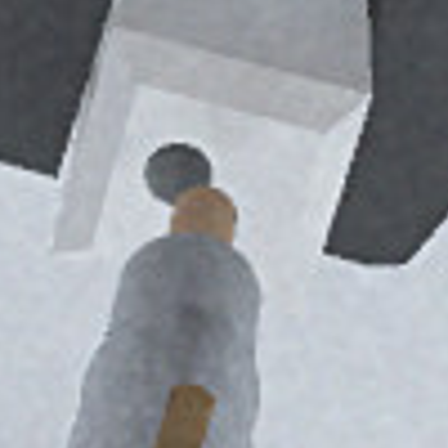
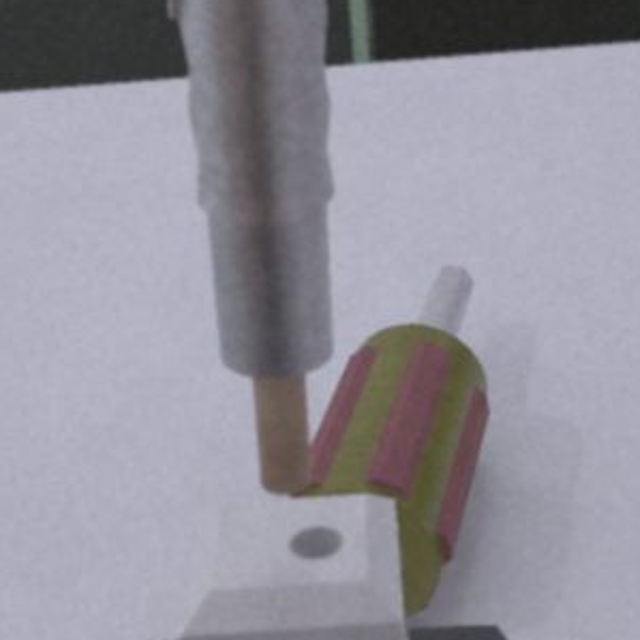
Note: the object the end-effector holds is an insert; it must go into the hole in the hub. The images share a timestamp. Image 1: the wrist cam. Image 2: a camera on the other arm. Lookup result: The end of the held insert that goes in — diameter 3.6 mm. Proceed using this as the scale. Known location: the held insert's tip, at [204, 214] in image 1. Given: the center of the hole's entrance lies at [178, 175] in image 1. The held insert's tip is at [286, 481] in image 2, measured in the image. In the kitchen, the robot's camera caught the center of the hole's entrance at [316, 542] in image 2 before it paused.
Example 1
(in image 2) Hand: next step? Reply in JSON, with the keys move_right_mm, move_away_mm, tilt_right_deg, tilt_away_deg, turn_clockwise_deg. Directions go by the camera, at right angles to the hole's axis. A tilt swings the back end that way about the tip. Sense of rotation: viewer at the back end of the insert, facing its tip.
{"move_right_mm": 1.6, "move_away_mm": 0.6, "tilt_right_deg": -2, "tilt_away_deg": 0, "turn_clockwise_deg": 0}
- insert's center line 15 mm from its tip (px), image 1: [180, 342]
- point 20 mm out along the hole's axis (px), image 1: [160, 340]
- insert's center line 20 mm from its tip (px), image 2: [267, 209]
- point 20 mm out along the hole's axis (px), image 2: [288, 290]
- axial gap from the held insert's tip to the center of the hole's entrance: 6 mm
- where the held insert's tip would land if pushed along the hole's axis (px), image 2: [294, 550]
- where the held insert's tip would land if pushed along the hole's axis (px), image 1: [208, 170]

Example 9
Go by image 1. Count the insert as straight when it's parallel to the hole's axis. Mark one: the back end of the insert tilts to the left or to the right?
left

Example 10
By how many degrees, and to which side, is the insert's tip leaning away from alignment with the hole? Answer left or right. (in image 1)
2 degrees, right
